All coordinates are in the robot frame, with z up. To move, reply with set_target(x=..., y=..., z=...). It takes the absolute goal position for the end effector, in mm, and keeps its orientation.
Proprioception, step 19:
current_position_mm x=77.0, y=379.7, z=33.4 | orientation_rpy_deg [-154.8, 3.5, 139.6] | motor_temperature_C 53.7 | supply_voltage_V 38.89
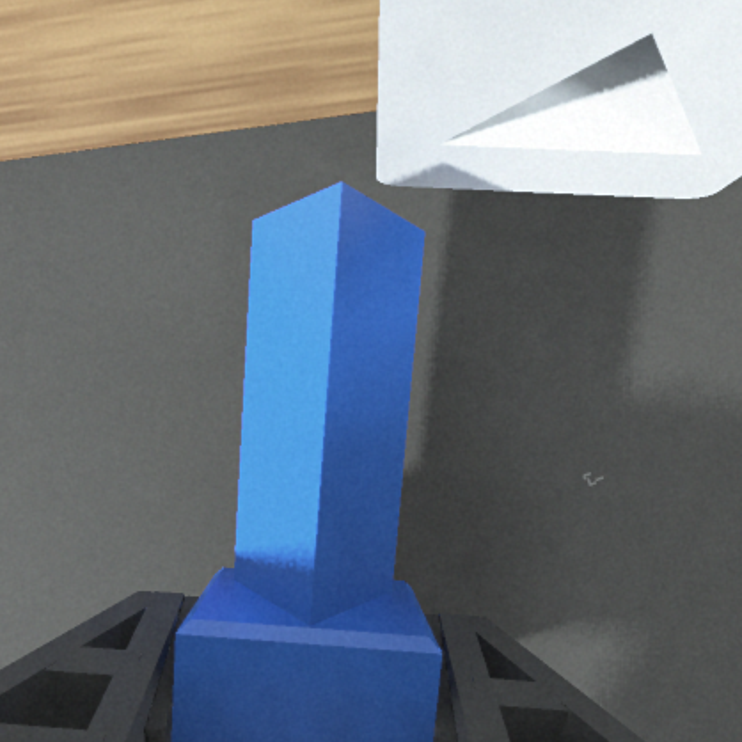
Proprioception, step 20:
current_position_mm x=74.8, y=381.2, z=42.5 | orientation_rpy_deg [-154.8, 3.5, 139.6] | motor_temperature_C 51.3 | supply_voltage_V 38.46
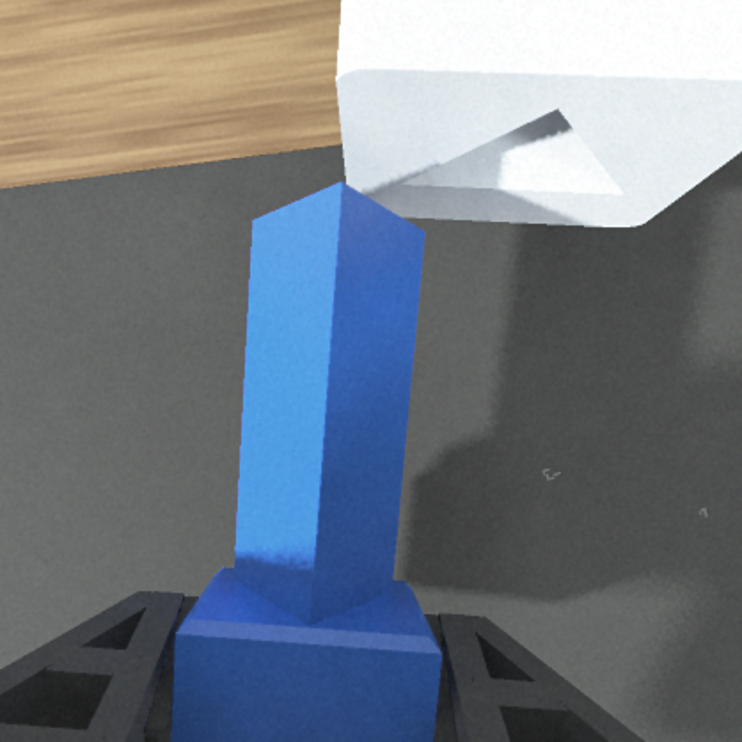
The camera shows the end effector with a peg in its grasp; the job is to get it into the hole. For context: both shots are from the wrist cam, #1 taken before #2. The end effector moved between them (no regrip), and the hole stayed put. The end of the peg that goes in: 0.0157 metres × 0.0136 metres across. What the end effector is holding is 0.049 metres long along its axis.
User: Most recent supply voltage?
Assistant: 38.46 V

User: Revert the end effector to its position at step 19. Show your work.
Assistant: Now at x=74.8, y=381.2, z=42.5
Move by x=2.2, y=-1.5, z=-9.1
x: 74.8 + 2.2 = 77.0
y: 381.2 - 1.5 = 379.7
z: 42.5 - 9.1 = 33.4
So: set_target(x=77.0, y=379.7, z=33.4)
